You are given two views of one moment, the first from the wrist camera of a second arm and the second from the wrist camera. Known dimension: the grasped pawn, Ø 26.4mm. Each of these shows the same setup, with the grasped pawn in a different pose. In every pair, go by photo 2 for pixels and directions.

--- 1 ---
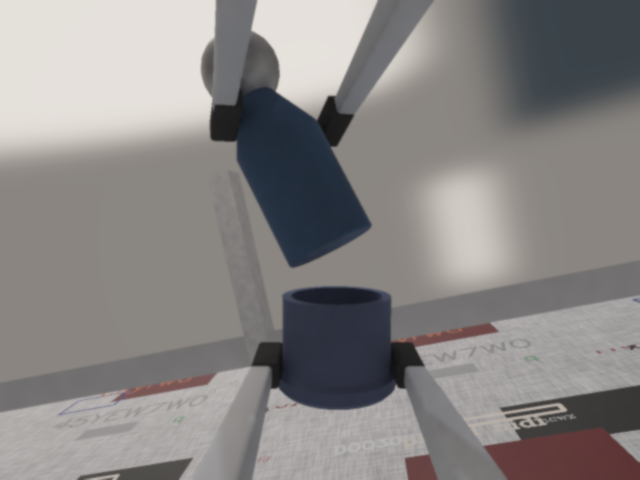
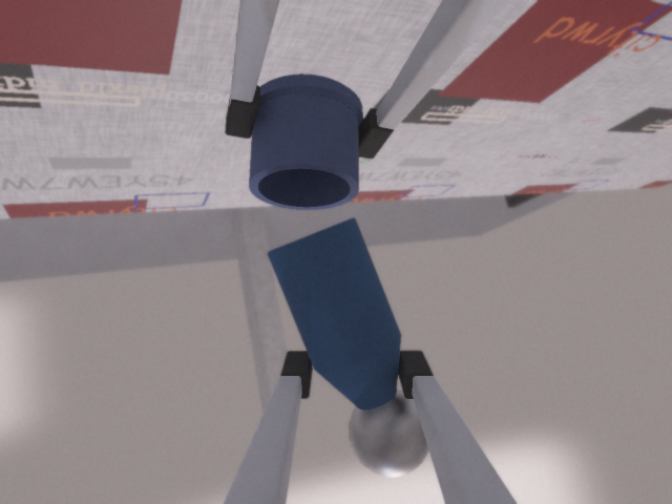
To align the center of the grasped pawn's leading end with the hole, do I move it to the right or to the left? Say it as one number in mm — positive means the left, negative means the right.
2.0

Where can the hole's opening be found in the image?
(304, 189)

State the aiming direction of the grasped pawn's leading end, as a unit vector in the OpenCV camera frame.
[-0.37, -0.93, -0.05]

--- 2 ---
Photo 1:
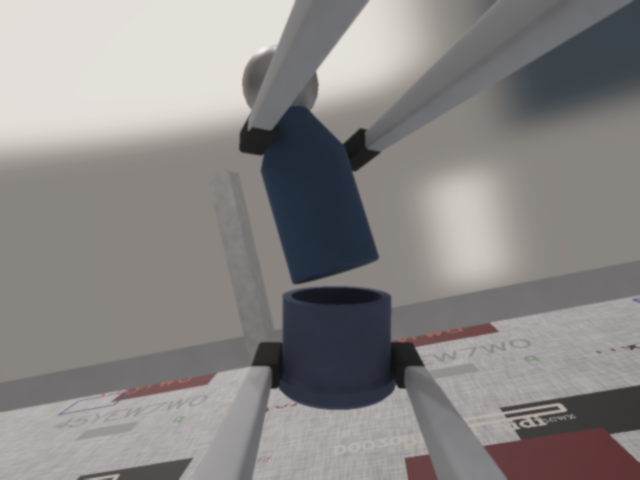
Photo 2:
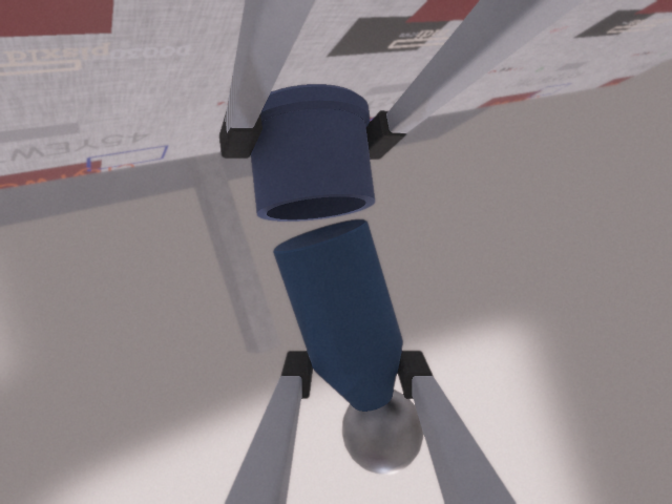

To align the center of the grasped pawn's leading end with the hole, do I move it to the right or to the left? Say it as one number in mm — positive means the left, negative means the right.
0.1

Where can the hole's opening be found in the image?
(316, 209)

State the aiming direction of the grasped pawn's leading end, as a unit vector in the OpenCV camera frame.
[-0.30, -0.94, -0.20]

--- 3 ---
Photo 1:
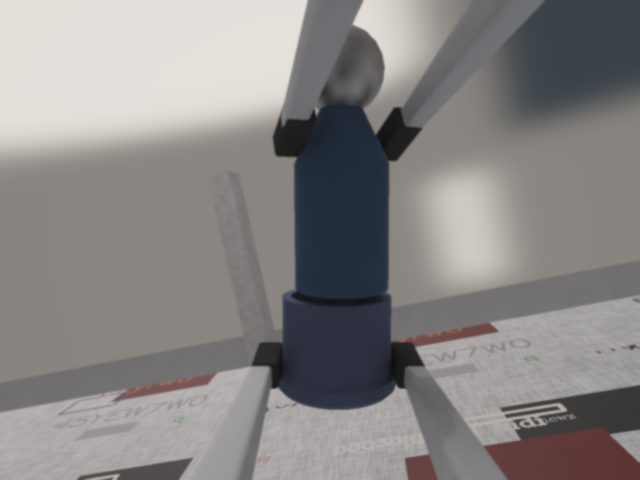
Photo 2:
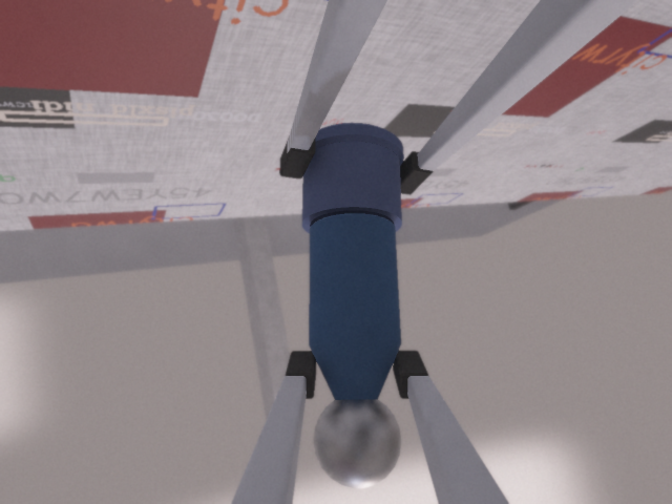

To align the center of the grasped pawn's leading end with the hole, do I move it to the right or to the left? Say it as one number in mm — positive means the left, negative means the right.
0.1

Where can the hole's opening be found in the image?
(351, 226)

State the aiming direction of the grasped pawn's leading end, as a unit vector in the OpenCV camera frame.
[-0.01, -0.95, 0.30]
